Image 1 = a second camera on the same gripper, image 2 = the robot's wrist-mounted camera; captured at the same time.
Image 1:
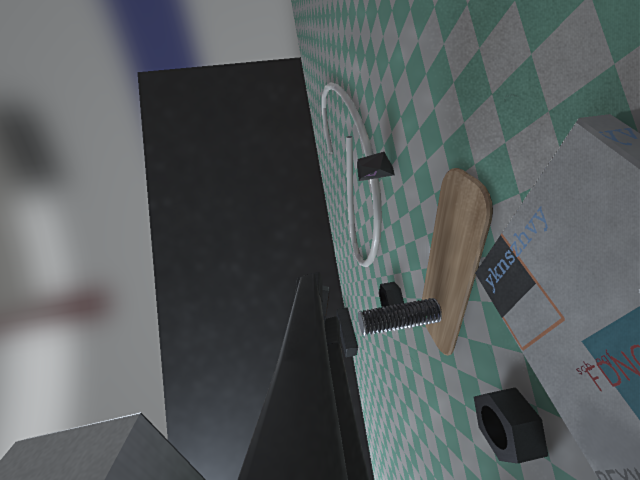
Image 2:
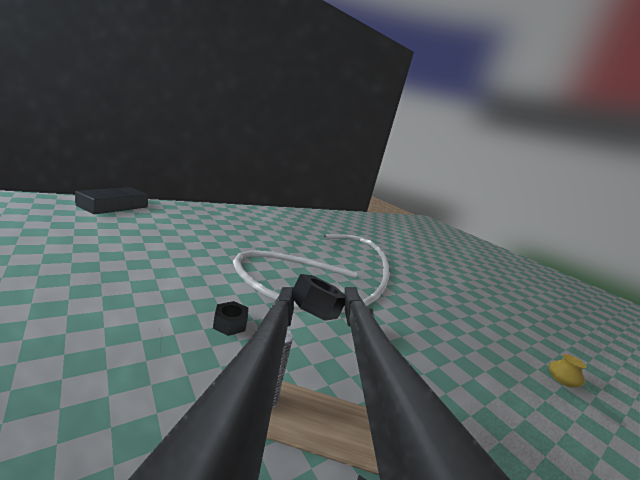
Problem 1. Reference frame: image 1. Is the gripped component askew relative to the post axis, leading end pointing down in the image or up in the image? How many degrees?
19° down
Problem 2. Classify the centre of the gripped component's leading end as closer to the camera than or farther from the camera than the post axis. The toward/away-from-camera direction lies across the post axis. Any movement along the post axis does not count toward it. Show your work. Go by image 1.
Image 1: leading end at (325, 309), post at (360, 323)
Image 2: leading end at (313, 307), post at (280, 334)
Let g be the gap along the axis, d the offset away from image 1's camera, and s the offset downward in image 1
s ≈ -8.7 mm
In image 1 it looks 14.2 mm out along the axis: 0.98 g + 0.18 d + 0.01 s = 14.2
In image 2 it looks 11.0 mm across the axis (right is positive): -0.66 d - 0.75 s = 11.0
Solving: g = 15.8 mm, d = -6.8 mm
Answer: closer
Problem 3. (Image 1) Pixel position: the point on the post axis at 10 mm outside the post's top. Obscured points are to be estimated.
(340, 327)
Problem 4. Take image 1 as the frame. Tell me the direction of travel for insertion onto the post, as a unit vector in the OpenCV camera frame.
[0.98, -0.15, 0.10]
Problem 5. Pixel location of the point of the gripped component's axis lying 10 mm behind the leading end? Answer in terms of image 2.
(324, 286)
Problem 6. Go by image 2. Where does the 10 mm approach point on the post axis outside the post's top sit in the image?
(284, 314)
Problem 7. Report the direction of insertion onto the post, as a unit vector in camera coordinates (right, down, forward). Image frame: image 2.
[-0.23, 0.92, 0.33]
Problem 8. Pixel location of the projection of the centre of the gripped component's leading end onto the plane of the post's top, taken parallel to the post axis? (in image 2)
(305, 338)
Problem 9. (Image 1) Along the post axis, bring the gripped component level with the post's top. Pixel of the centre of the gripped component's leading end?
(359, 303)
